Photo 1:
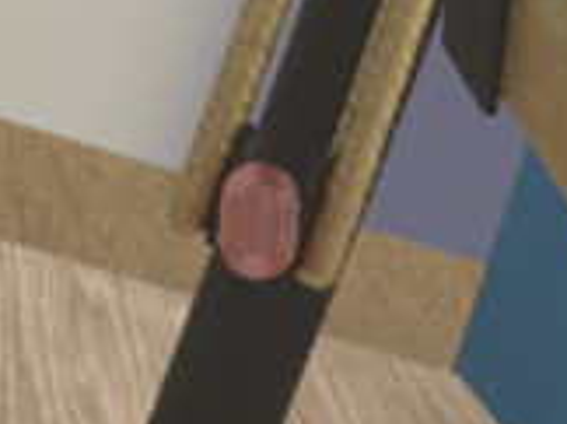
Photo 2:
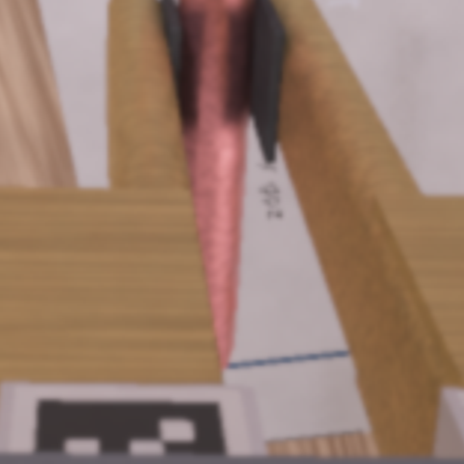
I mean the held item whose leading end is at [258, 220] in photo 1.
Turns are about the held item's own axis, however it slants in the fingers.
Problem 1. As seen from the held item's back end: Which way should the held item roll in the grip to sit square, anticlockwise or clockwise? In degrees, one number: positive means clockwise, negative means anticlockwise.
-17
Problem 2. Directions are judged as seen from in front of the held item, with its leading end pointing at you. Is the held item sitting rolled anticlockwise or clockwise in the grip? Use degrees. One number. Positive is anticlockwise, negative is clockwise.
17
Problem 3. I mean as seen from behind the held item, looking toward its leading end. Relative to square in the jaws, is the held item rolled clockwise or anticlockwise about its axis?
Clockwise
